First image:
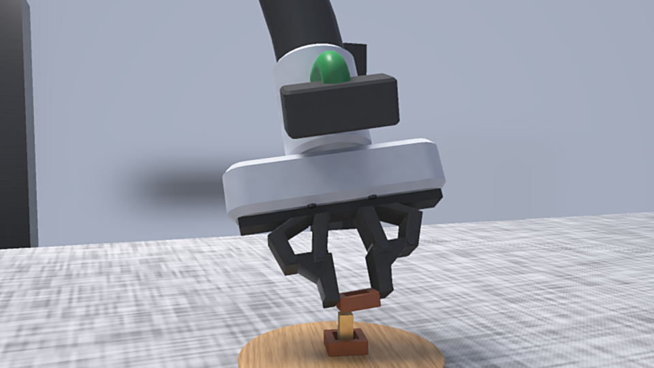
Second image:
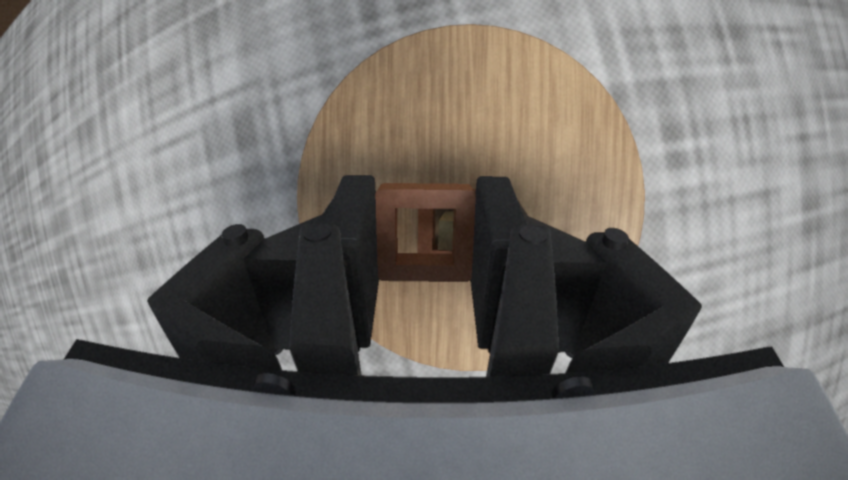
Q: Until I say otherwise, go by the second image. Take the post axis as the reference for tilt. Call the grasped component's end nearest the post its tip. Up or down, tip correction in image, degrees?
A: Down 8°
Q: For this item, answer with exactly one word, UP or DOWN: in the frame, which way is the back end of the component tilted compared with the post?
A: DOWN
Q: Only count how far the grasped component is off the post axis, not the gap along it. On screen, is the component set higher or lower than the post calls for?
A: higher
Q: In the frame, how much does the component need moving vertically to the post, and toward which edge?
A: 2.6 mm, toward the bottom edge
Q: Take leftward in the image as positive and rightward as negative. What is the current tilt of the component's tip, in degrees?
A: 7°
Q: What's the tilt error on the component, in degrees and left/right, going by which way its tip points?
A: 7° left
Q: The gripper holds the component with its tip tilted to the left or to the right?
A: The tip is tilted to the left.
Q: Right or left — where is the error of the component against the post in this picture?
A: Left
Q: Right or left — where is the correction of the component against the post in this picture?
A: Right
